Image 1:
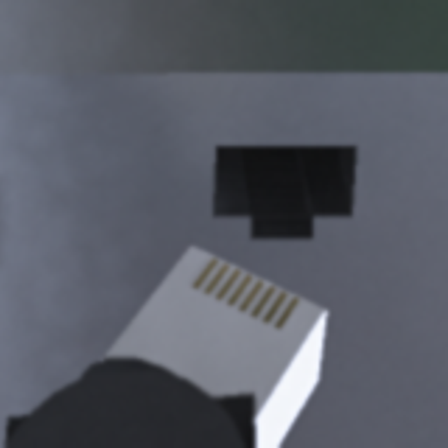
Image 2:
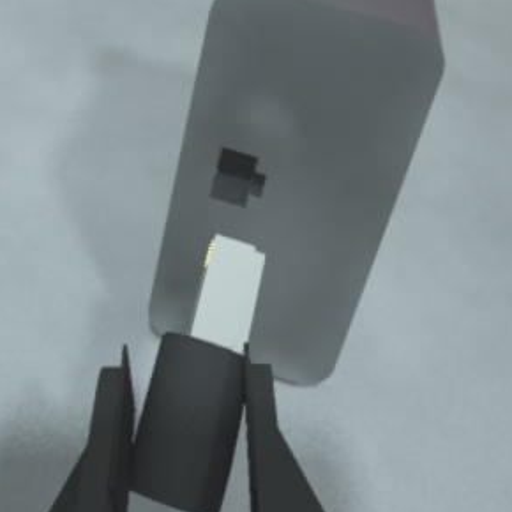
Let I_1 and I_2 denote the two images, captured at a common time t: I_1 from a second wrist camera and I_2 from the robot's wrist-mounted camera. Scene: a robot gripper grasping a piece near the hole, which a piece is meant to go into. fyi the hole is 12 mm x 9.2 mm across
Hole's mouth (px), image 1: (284, 181)
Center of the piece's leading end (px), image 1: (254, 310)
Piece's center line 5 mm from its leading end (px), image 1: (225, 352)
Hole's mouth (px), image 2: (233, 177)
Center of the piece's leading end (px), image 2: (231, 246)
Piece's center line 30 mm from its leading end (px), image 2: (180, 461)
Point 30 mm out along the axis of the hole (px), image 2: (197, 321)
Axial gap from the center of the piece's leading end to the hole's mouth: 1.17 cm
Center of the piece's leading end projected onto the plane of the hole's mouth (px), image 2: (242, 197)
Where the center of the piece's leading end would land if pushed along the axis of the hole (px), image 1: (240, 206)
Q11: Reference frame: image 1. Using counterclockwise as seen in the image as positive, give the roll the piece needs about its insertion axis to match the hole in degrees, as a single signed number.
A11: 3.1
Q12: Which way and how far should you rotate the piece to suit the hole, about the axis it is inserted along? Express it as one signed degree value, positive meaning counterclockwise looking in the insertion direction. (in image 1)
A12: +3.1°
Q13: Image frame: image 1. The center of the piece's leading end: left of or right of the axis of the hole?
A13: Left
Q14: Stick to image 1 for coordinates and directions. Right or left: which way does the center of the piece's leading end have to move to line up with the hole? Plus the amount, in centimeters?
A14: Right, 0.41 cm
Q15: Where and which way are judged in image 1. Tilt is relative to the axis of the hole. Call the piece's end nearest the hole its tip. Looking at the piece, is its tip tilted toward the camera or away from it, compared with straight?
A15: away
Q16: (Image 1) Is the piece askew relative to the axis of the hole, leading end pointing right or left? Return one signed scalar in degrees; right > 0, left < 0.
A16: 31.7
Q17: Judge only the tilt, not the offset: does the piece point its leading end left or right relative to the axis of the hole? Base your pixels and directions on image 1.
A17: Right
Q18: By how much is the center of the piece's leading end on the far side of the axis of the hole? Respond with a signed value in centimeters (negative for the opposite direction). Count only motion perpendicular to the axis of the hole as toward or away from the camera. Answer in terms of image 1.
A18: 0.17
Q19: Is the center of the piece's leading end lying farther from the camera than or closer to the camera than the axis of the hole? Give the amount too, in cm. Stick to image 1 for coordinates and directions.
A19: Farther, 0.17 cm
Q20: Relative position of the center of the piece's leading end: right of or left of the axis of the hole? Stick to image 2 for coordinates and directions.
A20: Right
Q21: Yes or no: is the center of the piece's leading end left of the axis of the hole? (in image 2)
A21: No
